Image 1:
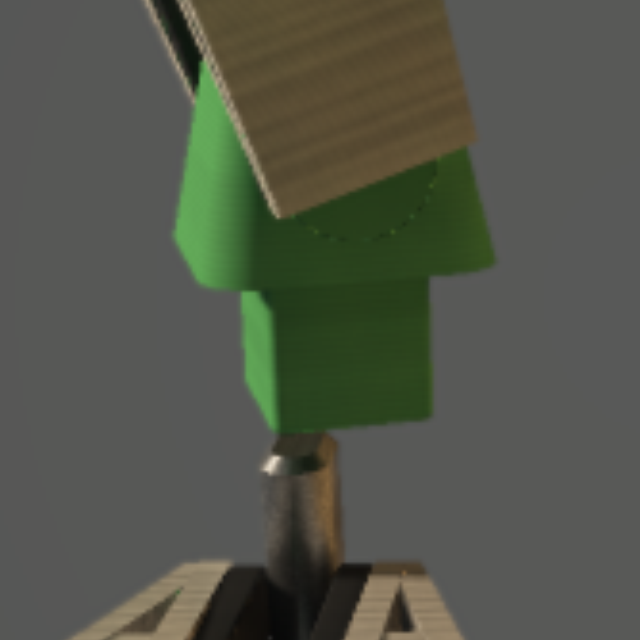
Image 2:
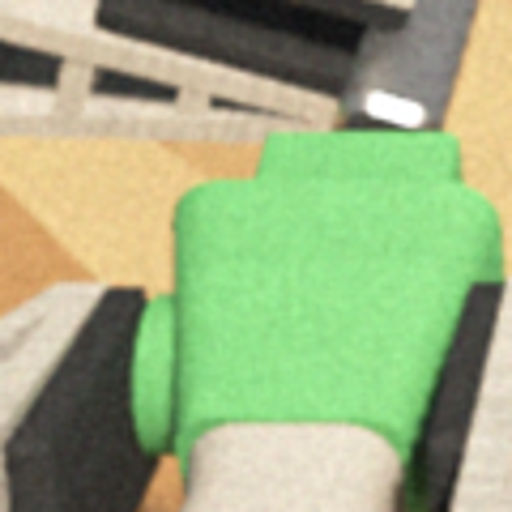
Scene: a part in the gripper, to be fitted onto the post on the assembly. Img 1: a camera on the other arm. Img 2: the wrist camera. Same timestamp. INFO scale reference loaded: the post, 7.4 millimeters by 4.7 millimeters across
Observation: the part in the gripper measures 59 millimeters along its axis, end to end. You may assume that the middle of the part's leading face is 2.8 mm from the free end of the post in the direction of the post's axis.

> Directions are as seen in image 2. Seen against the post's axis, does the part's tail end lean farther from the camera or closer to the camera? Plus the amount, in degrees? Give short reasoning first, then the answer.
Leading end at (369, 190)
20 mm back along its center line: (320, 402)
If it were straight, that would be at (302, 396)
The difference has a component of 1.0 px farther from the camera
At about 12.28 px/mm, that's 1.0 / 12.28 = 0.1 mm
Its tail end leans asin(0.1 / 20) = 0° that way
Answer: 0 degrees
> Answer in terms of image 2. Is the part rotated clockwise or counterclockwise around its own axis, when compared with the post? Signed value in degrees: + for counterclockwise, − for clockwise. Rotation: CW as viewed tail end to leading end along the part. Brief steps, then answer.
Across its leading end, its midline runs from (273, 190) to (465, 190)
Matched to the post, that would run from (275, 165) to (462, 215)
So it's rolled about 19° counterclockwise
Answer: 19
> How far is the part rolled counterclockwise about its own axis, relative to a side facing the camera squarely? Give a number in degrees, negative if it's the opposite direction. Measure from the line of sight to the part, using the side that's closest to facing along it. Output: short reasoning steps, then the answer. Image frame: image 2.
Across its leading end, its midline runs from (273, 190) to (465, 190)
Square to the camera, that would run from (274, 170) to (464, 210)
So it's rolled about 15° counterclockwise
Answer: 15
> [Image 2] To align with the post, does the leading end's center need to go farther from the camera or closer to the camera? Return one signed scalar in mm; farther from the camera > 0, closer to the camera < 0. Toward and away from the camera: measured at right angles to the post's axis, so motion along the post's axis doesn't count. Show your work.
Image 2: leading end at (369, 190), post at (385, 134)
Image 1: leading end at (337, 400), post at (298, 441)
Let g be the gap along the axis, d the offset away from image 2's camera, and s the offset to the right in image 2
s ≈ 0.2 mm
In image 2 it looks 3.8 mm out along the axis: 0.62 g + 0.79 d = 3.8
In image 1 it looks 2.5 mm out along the axis: 0.93 g - 0.07 d + 0.35 s = 2.5
Solving: g = 2.8 mm, d = 2.6 mm
Answer: -2.6
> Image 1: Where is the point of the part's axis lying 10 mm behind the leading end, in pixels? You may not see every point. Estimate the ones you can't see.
(330, 252)
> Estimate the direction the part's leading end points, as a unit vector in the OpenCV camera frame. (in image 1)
[0.00, 0.97, 0.24]
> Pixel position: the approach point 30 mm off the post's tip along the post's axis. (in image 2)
(281, 451)
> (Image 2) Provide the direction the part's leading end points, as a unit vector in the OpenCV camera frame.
[0.01, -0.54, 0.84]
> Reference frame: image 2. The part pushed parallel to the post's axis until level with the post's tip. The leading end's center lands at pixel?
(377, 165)
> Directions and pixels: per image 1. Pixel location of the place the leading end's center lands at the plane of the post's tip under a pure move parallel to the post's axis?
(339, 440)
